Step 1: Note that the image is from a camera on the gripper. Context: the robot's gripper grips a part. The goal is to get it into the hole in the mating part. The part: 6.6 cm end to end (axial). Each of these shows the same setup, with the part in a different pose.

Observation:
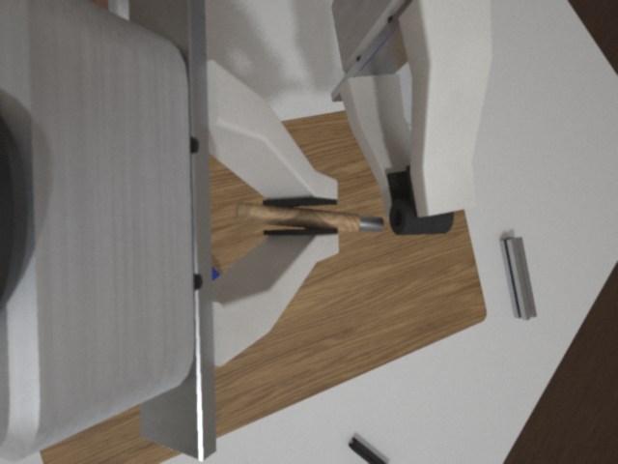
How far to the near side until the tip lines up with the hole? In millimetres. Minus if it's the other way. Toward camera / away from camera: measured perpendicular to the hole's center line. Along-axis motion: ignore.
6.8
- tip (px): (380, 225)
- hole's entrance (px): (397, 217)
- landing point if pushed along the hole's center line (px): (390, 224)

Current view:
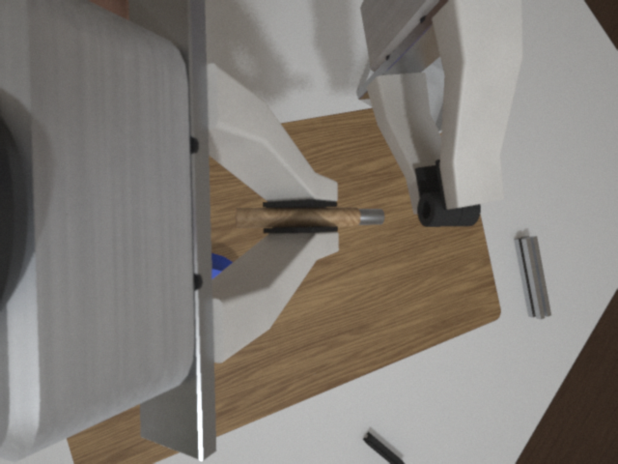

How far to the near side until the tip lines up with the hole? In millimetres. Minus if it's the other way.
2.7
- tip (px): (381, 216)
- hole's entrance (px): (425, 209)
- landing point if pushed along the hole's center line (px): (422, 216)

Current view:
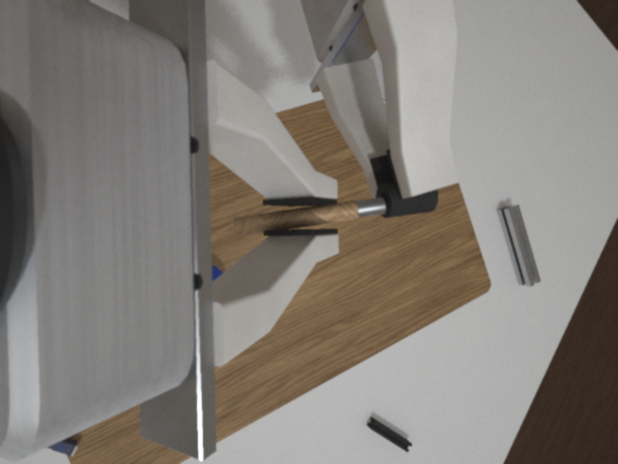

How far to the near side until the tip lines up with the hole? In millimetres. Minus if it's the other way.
-5.6
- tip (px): (383, 205)
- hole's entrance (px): (383, 200)
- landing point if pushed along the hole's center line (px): (389, 204)

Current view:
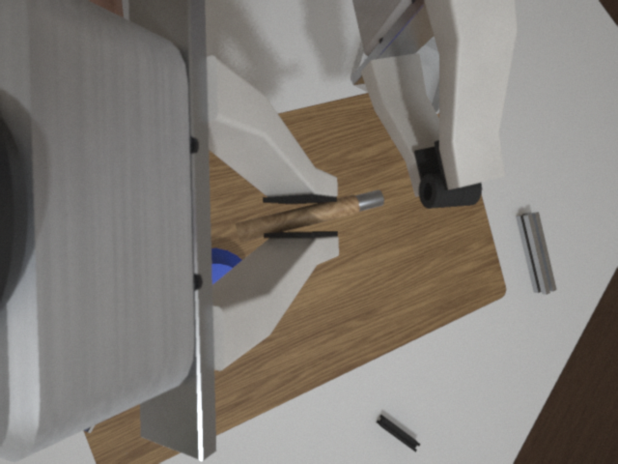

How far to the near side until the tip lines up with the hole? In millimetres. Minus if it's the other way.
-0.1
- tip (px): (380, 197)
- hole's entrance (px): (427, 191)
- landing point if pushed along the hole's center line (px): (427, 194)

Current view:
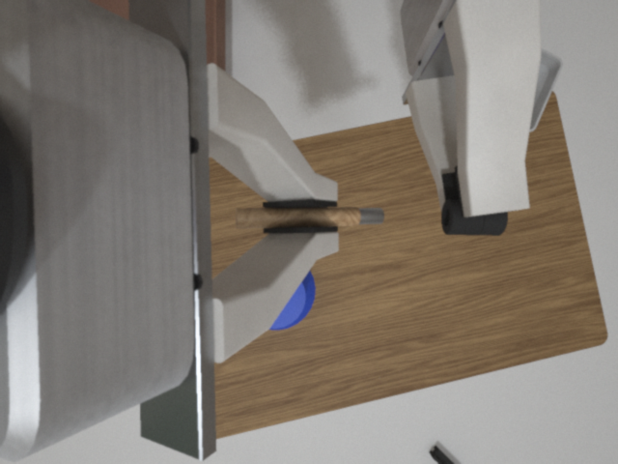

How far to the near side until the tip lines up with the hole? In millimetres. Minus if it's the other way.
1.4
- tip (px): (380, 216)
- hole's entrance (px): (446, 217)
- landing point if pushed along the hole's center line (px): (445, 217)

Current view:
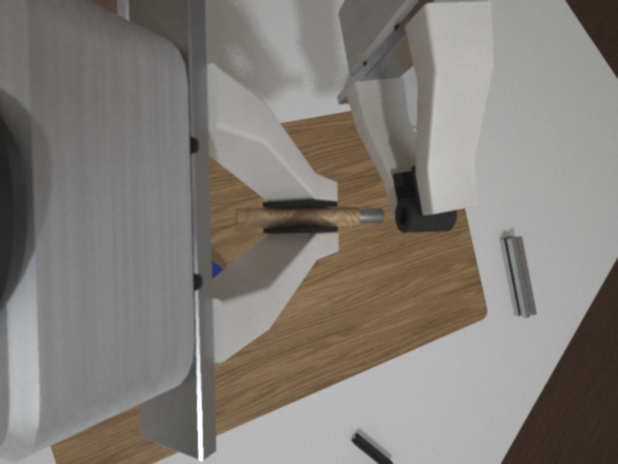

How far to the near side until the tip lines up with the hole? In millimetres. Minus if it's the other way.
0.0
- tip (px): (380, 216)
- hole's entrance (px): (402, 215)
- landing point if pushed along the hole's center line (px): (402, 215)
